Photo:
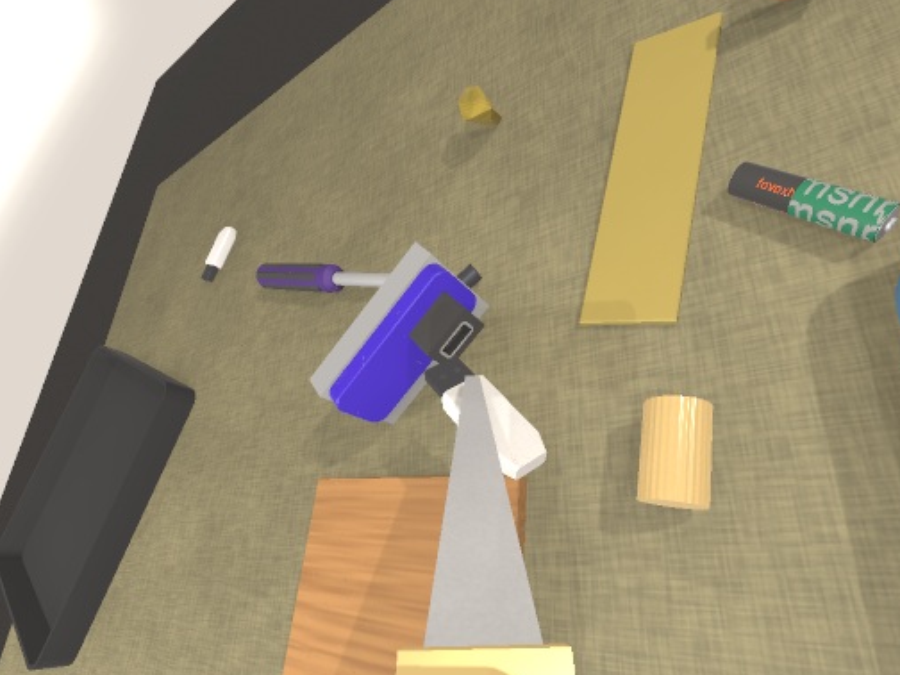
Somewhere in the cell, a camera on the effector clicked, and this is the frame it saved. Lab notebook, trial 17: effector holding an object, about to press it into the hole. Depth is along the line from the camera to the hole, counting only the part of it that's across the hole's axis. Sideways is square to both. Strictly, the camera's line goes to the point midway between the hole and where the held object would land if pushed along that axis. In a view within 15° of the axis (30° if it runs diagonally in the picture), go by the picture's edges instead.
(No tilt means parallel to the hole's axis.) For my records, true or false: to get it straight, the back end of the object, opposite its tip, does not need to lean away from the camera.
True
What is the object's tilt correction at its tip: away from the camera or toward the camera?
The tip needs 5° away from the camera.
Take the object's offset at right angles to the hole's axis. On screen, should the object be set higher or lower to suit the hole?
higher
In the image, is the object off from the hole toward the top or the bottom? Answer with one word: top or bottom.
bottom
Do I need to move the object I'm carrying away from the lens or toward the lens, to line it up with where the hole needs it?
I need to move it away from the lens.
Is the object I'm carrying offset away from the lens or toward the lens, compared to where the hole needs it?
It's offset toward the lens.
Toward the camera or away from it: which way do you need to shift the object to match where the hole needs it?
Away
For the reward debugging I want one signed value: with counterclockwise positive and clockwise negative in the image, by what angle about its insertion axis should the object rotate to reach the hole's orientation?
38°
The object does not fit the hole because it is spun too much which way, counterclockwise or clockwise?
clockwise
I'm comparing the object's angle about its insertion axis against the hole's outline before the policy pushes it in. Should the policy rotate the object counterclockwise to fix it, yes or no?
Yes.
